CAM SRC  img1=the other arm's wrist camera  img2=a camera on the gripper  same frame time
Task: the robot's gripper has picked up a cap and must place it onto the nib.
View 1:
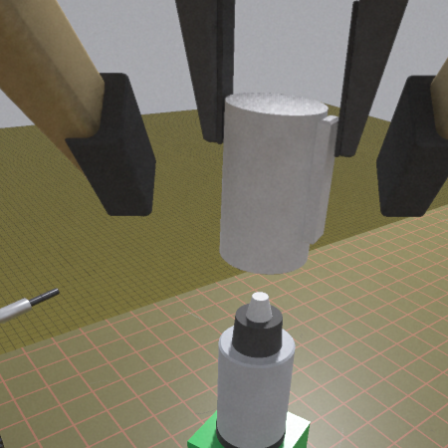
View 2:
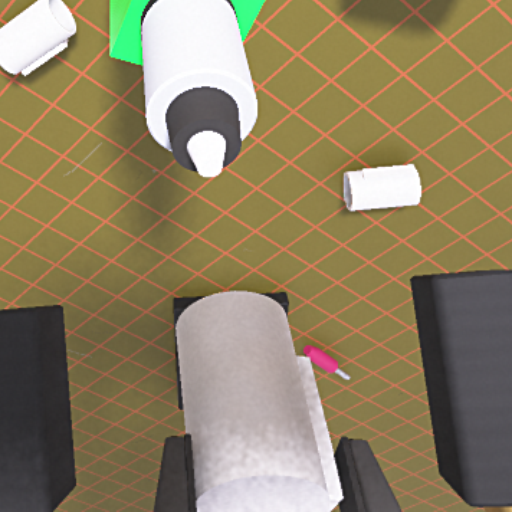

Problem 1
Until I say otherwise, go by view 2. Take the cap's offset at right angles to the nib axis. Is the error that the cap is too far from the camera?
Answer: Yes
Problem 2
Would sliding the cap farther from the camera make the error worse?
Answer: Yes
